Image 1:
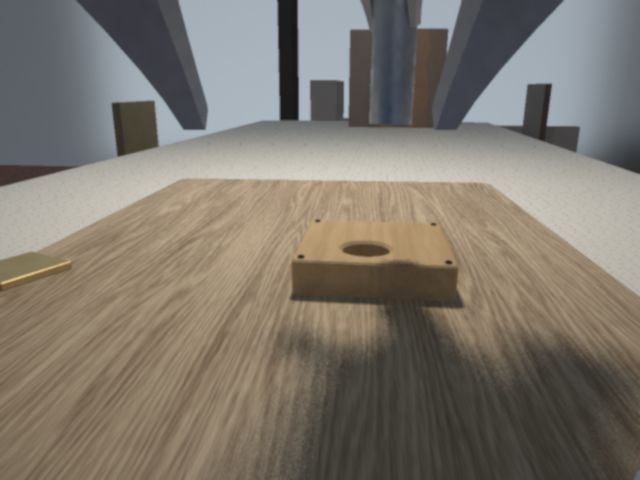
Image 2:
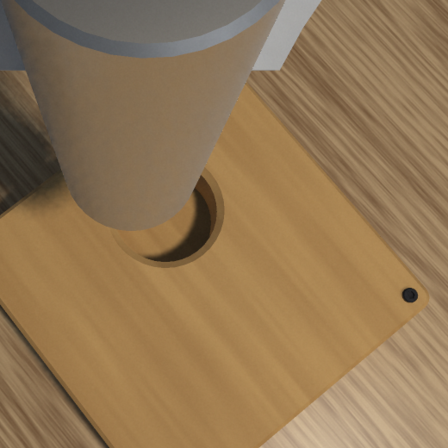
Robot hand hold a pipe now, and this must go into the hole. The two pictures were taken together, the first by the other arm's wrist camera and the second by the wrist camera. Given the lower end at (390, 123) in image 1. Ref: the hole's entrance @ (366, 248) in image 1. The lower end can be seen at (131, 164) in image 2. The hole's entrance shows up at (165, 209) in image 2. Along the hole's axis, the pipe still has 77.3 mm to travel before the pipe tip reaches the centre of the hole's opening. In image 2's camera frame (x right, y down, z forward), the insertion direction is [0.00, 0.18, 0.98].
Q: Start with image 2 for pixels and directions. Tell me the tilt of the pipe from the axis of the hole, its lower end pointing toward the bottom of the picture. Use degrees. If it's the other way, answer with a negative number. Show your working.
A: Lower end at (131, 164)
50 mm back along its center line: (136, 66)
If it were straight, that would be at (127, 50)
The difference has a component of 15.0 px toward the bottom of the picture
At about 7.97 px/mm, that's 15.0 / 7.97 = 1.9 mm
Its top leans asin(1.9 / 50) = 2° that way, so its lower end points toward the top of the picture
So: -2
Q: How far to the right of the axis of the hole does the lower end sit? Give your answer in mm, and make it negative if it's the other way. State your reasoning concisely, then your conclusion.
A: Lower end at (131, 164), hole at (165, 209)
Gap along the axis ≈ 77.3 mm
Pushed straight in, it lands at (133, 236)
Its miss has a component of 31.8 px to the left
Scale that way ≈ 3.46 px/mm
Offset = 31.8 / 3.46 = 9.2 mm
So: -9.2
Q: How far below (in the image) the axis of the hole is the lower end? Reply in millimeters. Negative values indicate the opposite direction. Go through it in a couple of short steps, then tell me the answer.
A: Lower end at (131, 164), hole at (165, 209)
Gap along the axis ≈ 77.3 mm
Pushed straight in, it lands at (133, 236)
Its miss has a component of 27.3 px toward the bottom of the picture
Scale that way ≈ 3.4 px/mm
Offset = 27.3 / 3.4 = 8.0 mm
So: 8.0
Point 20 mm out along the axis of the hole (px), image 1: (366, 217)
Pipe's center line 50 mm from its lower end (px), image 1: (394, 33)
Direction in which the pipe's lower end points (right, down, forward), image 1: [-0.01, 0.97, 0.25]
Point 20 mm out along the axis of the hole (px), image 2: (168, 193)
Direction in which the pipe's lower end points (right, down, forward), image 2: [-0.02, 0.14, 0.99]
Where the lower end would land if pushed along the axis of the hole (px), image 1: (385, 248)
